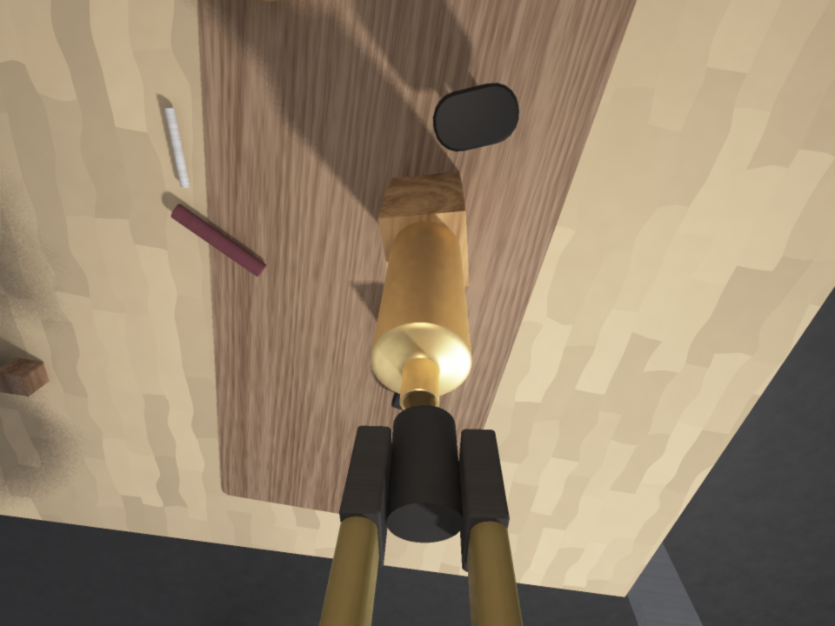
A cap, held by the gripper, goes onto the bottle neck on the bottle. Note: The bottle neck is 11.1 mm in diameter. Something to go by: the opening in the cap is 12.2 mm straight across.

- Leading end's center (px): (424, 425)
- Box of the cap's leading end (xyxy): [393, 404, 455, 445]
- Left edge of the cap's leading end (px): (393, 425)
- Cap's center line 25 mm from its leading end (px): (424, 514)
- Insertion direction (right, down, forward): [0.03, -0.59, 0.81]
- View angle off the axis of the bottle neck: 48 degrees
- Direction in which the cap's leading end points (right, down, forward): [0.00, -0.58, 0.81]
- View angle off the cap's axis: 51 degrees
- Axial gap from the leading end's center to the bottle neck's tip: 6 mm
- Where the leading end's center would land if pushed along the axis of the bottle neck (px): (424, 408)
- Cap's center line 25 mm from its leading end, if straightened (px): (421, 515)
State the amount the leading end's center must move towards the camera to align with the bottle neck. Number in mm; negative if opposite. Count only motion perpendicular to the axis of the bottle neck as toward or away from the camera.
2
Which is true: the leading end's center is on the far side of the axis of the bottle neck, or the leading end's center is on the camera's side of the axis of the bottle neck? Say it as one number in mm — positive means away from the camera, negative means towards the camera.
2
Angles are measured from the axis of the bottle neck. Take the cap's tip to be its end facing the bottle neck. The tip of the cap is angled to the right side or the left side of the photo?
It is angled to the left side.
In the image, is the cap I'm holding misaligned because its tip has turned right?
No
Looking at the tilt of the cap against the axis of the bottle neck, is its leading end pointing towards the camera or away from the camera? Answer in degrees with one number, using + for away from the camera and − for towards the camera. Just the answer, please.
0
